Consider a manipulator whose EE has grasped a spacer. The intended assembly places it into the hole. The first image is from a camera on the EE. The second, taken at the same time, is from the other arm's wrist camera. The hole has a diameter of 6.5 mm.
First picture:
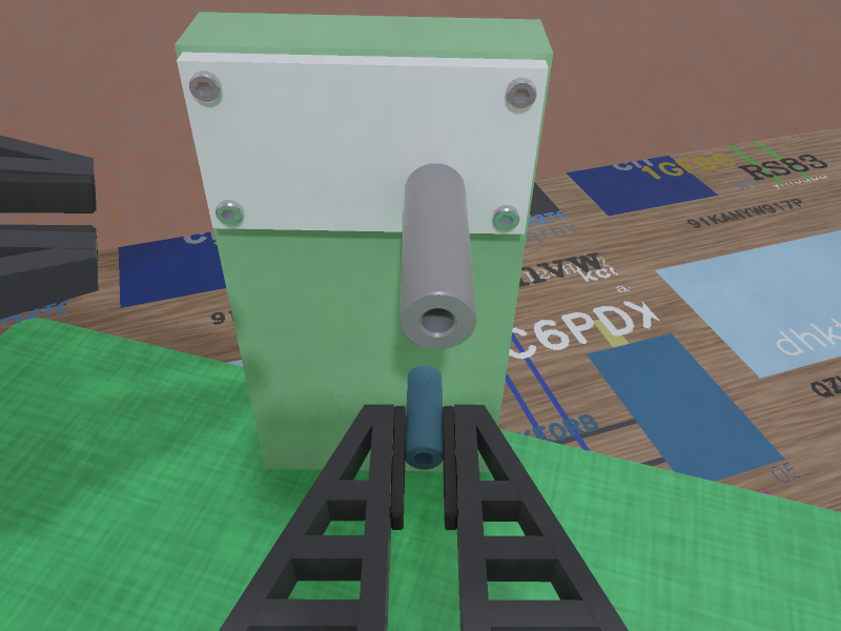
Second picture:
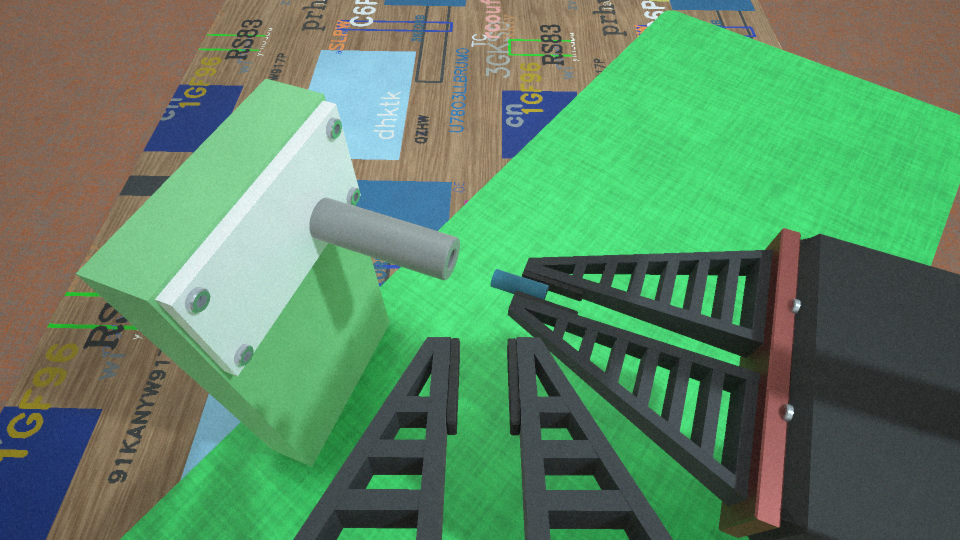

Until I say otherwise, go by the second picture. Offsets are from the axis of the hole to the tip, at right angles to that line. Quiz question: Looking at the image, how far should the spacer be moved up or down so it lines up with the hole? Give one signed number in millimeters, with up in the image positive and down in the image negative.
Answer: +1.6 mm
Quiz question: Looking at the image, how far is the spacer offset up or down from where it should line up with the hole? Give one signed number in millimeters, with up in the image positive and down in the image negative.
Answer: -1.6 mm
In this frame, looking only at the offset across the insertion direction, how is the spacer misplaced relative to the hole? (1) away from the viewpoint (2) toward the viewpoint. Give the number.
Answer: 2
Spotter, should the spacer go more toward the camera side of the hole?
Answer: No
